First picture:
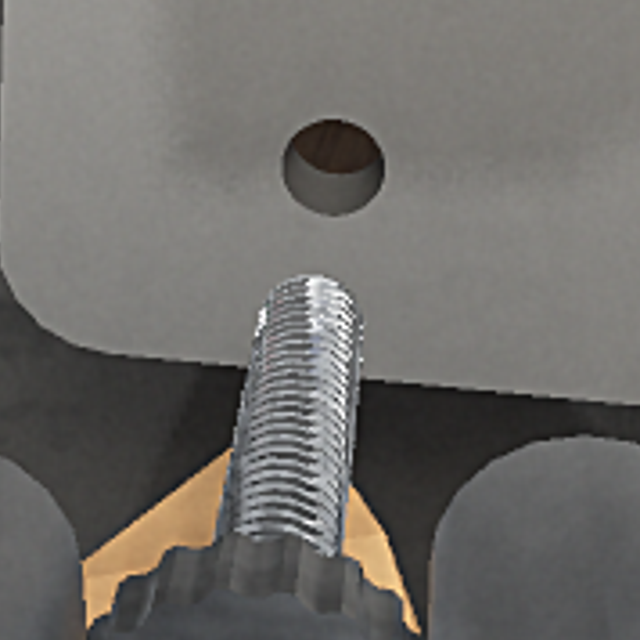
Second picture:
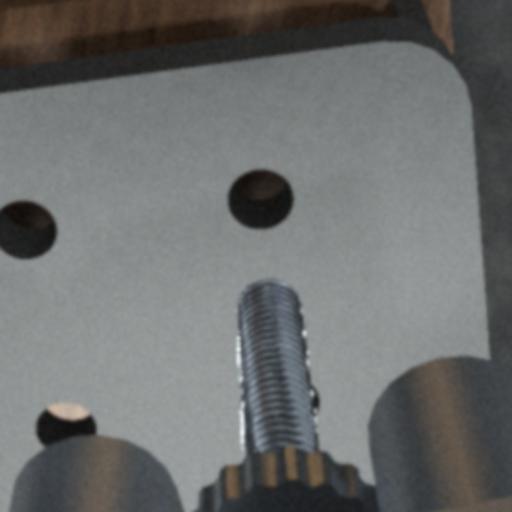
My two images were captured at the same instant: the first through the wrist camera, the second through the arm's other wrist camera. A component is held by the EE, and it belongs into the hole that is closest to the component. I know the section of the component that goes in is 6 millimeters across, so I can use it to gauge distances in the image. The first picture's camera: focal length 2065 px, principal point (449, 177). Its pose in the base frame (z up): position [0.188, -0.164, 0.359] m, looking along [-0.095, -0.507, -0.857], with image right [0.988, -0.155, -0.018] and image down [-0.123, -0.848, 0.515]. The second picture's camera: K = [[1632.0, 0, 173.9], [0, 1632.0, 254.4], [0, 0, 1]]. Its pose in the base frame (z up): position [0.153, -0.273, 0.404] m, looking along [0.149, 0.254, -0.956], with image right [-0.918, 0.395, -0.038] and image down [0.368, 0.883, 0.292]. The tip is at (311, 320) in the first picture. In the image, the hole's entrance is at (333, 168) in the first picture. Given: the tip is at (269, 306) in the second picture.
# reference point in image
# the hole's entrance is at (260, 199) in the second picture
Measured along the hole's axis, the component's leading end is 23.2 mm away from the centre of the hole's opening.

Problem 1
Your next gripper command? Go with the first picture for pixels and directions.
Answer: It's lined up and straight, so guide it straight in.
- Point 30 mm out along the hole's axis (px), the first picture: (303, 375)
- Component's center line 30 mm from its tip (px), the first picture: (266, 627)
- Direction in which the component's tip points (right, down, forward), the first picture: [0.00, -0.37, 0.93]
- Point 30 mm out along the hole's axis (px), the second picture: (272, 343)
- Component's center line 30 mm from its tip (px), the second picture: (285, 497)
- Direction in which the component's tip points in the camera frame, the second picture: [0.01, -0.44, 0.90]
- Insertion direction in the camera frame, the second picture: [0.01, -0.44, 0.90]
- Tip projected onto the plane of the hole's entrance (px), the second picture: (260, 199)
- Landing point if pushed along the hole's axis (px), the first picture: (333, 168)
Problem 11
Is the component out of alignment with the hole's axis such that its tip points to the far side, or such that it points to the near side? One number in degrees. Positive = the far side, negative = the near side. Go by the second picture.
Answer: 0
